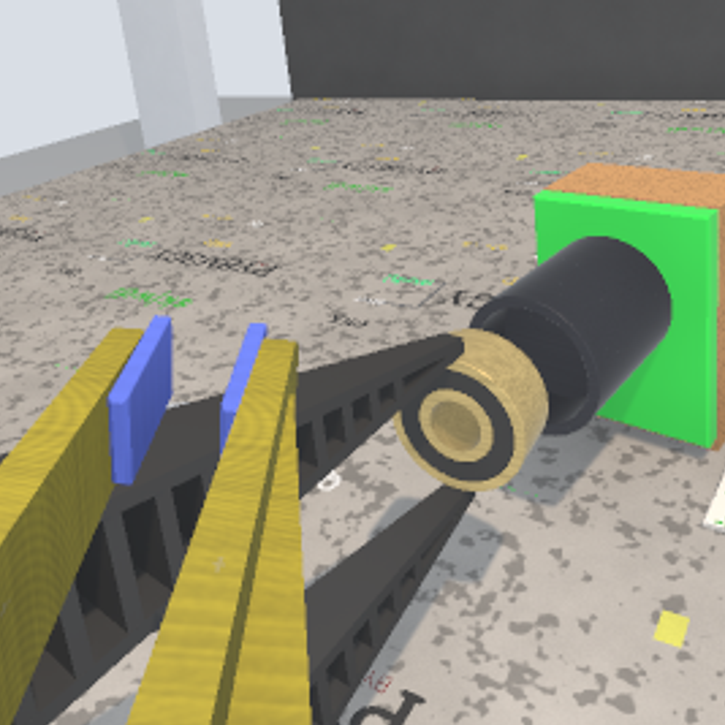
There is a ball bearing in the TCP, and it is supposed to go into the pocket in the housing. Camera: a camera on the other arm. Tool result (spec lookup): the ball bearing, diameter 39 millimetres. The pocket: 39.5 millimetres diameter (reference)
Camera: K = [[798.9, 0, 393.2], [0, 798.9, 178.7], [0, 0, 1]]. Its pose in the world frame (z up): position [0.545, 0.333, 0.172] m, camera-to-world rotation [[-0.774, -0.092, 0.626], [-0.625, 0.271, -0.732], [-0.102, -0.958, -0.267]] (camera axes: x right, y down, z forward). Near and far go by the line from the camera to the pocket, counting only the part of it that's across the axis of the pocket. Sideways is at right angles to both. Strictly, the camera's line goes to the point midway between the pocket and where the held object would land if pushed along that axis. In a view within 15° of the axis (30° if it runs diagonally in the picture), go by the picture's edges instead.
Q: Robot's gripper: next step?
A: Swing the ball bearing's back end 7 degrees toward the top of the picture and 8 degrees away from the viewer, pivoting on its leading end. Shift the ball bearing 3.5 mm toward the bottom of the picture and 5.4 mm away from the viewer. Then guide it straight in.

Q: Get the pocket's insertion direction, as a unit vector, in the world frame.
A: [0.00, -1.00, 0.00]

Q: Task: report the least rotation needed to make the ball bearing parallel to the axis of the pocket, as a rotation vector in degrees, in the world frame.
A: [-1, 0, -11]

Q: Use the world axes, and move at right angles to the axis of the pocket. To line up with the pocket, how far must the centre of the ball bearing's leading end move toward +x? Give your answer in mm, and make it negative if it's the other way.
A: 1.2

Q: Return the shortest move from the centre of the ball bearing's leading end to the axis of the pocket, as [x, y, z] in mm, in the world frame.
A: [1.2, 0.0, -6.3]
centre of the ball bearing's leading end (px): (481, 392)
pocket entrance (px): (528, 367)
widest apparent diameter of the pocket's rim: 131 px
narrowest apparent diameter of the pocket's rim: 94 px
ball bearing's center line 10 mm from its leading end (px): (467, 410)
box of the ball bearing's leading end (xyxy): [420, 328, 547, 453]
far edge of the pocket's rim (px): (494, 396)
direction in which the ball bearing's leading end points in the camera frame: [0.47, -0.26, 0.84]
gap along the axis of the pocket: 28.0 mm
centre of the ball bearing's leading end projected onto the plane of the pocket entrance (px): (530, 350)
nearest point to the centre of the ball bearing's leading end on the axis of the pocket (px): (479, 410)
